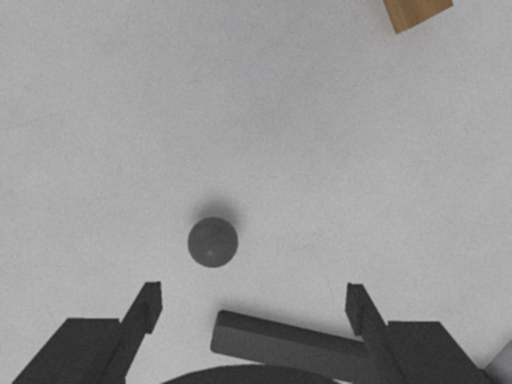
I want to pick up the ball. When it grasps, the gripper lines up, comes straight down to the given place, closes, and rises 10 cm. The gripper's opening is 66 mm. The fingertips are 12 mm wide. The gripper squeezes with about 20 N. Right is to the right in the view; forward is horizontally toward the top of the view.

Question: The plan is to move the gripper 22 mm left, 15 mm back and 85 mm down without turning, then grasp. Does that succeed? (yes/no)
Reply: yes

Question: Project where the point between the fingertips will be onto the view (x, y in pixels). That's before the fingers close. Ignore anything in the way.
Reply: (217, 241)

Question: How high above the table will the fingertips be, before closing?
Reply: 15 mm

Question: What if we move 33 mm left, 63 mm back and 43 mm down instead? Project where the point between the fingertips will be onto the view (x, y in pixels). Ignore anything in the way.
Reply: (191, 357)

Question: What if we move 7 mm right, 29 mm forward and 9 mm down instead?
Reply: (273, 211)

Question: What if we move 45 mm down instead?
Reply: (254, 244)

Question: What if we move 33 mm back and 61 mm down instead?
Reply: (254, 289)

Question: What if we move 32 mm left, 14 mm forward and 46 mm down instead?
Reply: (187, 216)

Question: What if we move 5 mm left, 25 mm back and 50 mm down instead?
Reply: (245, 285)

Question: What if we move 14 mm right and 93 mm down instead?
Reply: (277, 213)
